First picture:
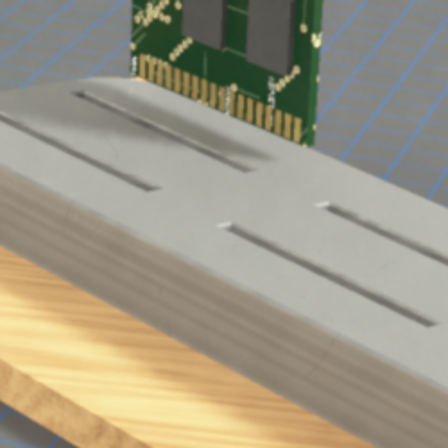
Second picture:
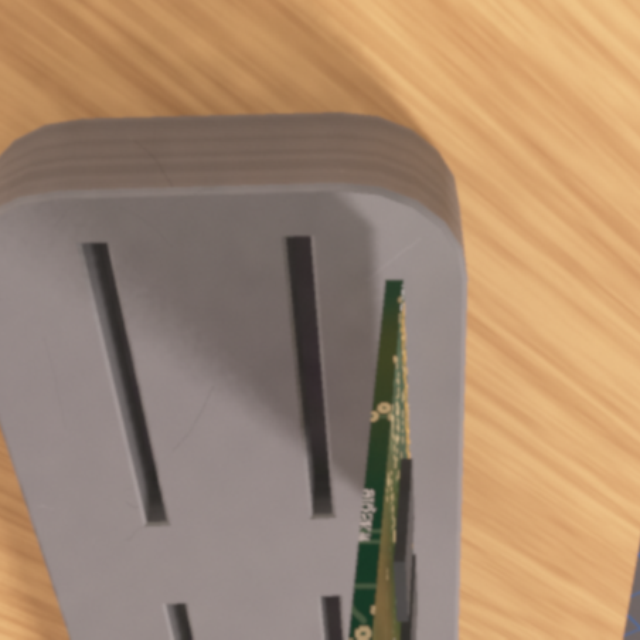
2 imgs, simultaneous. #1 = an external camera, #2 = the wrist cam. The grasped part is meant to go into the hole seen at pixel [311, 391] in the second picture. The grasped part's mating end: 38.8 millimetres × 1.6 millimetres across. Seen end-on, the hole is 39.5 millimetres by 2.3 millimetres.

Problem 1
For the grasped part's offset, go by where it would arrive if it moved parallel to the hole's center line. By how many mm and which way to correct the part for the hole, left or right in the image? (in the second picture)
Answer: 9 mm left
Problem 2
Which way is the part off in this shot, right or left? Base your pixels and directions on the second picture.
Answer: It's off to the right.
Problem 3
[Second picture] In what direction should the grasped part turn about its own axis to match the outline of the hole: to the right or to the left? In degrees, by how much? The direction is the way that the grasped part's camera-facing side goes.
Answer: 1° right
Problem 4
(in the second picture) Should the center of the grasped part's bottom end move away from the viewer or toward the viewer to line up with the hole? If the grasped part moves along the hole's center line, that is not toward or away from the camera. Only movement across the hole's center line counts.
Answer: toward
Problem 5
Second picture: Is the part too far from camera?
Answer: Yes
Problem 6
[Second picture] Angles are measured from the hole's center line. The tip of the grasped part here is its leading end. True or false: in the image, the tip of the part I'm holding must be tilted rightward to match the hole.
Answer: False
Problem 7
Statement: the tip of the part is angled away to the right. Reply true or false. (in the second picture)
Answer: true
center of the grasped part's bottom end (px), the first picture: x=219, y=109
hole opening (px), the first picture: x=161, y=130
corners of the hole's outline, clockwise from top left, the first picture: x=71, y=92, x=83, y=91, x=256, y=169, x=244, y=171
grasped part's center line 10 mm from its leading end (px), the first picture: x=222, y=44
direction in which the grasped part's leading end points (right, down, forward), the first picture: [0.01, 0.87, 0.49]
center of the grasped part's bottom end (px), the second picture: x=401, y=425
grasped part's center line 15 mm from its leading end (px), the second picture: x=391, y=551
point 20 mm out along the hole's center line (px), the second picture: x=305, y=561
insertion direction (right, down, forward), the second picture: [-0.07, -0.62, 0.78]
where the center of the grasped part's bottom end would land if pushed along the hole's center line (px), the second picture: x=400, y=405
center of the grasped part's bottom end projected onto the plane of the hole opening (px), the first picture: x=217, y=126
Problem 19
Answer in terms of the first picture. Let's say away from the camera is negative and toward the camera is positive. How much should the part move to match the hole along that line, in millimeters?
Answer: +4 mm
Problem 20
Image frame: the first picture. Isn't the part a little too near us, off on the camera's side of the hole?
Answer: No
